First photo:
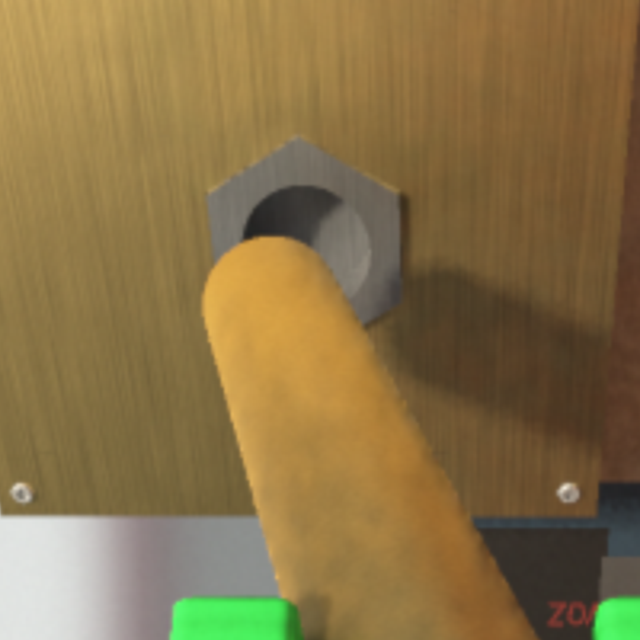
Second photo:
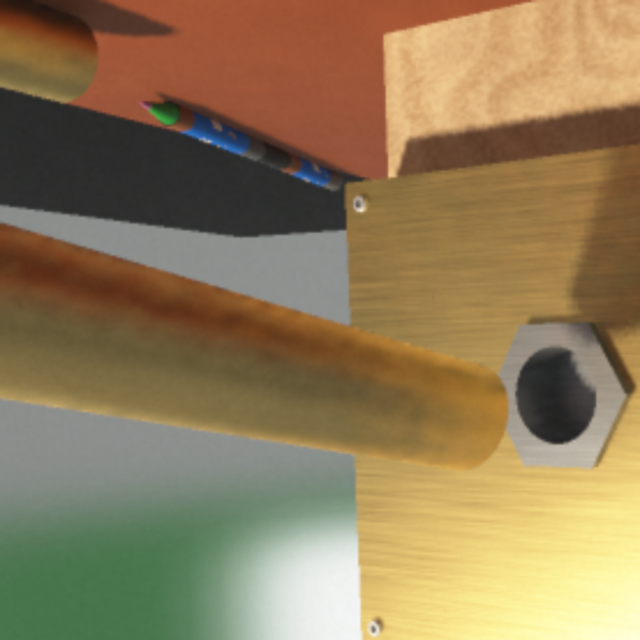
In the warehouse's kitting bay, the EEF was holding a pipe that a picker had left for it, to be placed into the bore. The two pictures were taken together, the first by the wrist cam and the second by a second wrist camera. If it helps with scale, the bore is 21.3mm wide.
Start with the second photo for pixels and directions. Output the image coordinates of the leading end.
(467, 417)
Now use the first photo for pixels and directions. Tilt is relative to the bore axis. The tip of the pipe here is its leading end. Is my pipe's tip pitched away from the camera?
Yes.
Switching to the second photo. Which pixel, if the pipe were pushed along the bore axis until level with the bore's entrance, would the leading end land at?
(550, 408)
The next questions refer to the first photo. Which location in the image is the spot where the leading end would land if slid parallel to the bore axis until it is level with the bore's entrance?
(289, 243)
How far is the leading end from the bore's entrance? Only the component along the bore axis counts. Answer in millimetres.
26 mm
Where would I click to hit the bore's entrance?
(306, 250)
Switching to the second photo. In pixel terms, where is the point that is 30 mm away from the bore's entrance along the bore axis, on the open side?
(458, 404)
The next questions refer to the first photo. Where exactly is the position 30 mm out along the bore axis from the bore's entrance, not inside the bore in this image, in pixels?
(289, 325)
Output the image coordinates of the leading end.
(272, 306)
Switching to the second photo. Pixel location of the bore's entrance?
(555, 395)
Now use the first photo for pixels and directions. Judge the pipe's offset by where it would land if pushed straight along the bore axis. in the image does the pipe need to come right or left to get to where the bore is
right
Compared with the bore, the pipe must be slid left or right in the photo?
Right
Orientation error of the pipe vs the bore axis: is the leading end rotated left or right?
Left
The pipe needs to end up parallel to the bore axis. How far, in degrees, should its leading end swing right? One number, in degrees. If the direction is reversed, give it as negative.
12
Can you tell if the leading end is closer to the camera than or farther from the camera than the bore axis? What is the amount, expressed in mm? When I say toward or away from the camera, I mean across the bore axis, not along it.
0 mm
